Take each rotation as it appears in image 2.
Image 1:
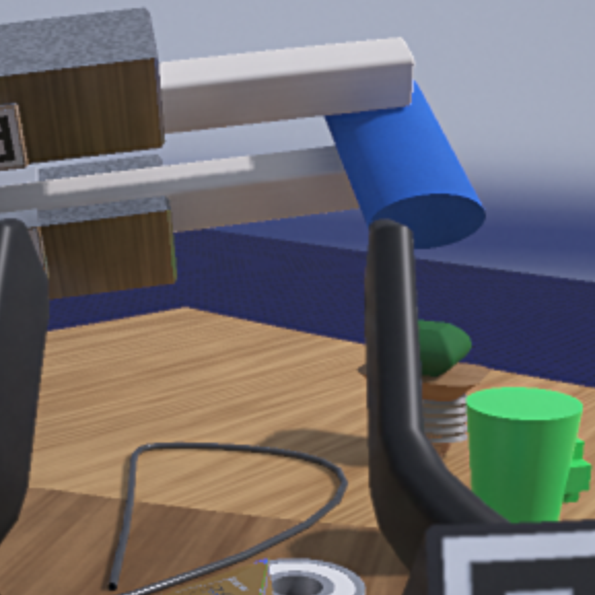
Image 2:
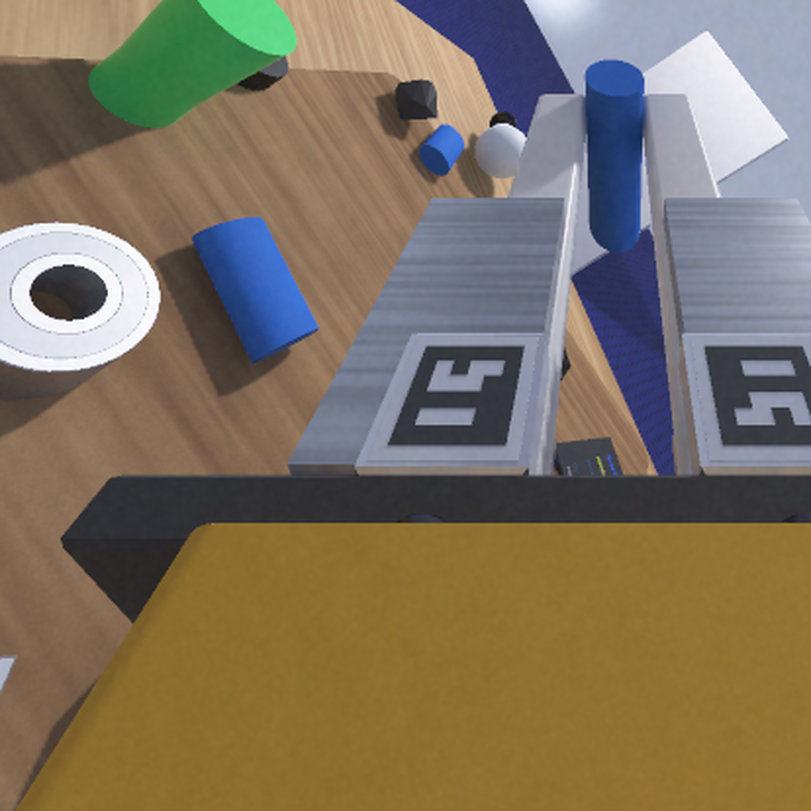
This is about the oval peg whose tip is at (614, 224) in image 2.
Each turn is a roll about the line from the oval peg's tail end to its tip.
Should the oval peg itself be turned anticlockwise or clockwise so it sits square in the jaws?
clockwise
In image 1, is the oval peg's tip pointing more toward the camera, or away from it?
toward
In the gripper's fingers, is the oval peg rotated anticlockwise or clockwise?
anticlockwise
